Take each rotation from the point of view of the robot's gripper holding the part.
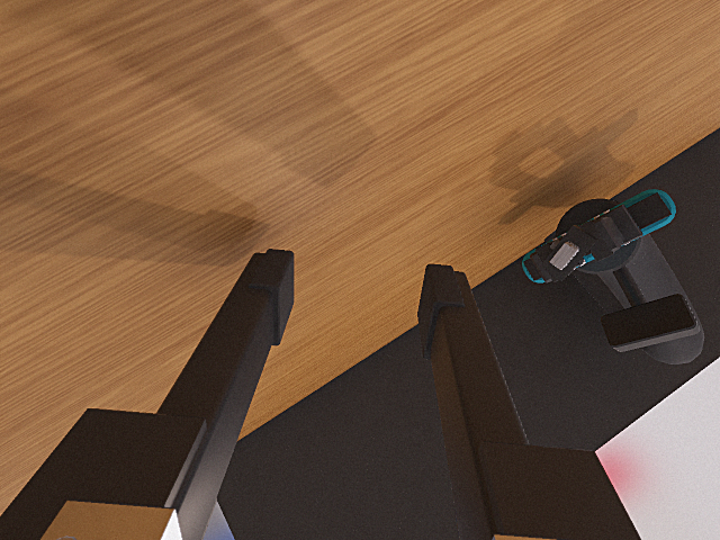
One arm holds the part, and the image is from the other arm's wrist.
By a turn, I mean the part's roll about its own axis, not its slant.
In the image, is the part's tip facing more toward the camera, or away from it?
toward
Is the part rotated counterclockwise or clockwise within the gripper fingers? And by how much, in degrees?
24° clockwise
